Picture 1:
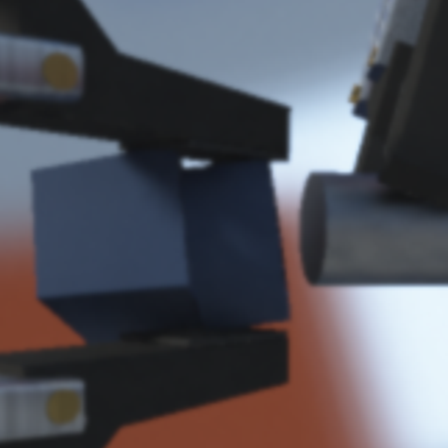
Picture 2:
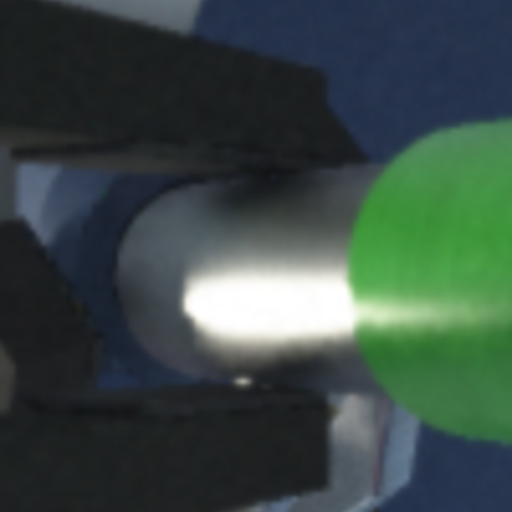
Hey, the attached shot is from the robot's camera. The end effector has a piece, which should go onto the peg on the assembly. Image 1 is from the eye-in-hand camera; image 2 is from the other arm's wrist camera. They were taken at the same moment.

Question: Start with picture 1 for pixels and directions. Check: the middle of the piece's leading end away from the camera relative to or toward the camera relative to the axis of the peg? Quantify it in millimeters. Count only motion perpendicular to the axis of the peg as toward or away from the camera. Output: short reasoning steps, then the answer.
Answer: Picture 1: leading end at [281, 240], peg at [312, 228]
Picture 2: leading end at [207, 268], peg at [211, 280]
Let g be the gap along the axis, d the offset away from picture 1's camera, and s the offset downward in picture 1
s ≈ 2.2 mm
In picture 1 it looks 5.2 mm out along the axis: 0.97 g + 0.25 d = 5.2
In picture 2 it looks -1.3 mm across the axis (down is positive): -0.92 d - 0.38 s = -1.3
Solving: g = 5.2 mm, d = 0.5 mm
Final answer: Away, 0.5 mm
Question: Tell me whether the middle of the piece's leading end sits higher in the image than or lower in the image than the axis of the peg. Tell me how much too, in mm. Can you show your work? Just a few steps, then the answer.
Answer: Leading end at [281, 240], peg at [312, 228]
Gap along the axis ≈ 5.2 mm
Pushed straight on, it lands at [311, 241]
Its miss has a component of 13.0 px down in the image
Scale that way ≈ 5.82 px/mm
Offset = 13.0 / 5.82 = 2.2 mm
Final answer: Lower, 2.2 mm
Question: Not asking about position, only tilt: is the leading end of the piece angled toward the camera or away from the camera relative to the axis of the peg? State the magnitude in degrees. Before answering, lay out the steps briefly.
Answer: If it were straight, the piece would be seen about 78° from end-on
It's seen about 91° from end-on
Its rear end leans 91 - 78 = 13° away from the camera, so its leading end points toward the camera
Final answer: Toward, 13°
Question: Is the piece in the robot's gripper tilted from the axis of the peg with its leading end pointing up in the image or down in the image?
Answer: Up
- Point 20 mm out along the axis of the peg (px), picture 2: [137, 280]
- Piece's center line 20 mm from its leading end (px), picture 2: [145, 224]
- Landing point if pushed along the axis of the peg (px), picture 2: [228, 268]
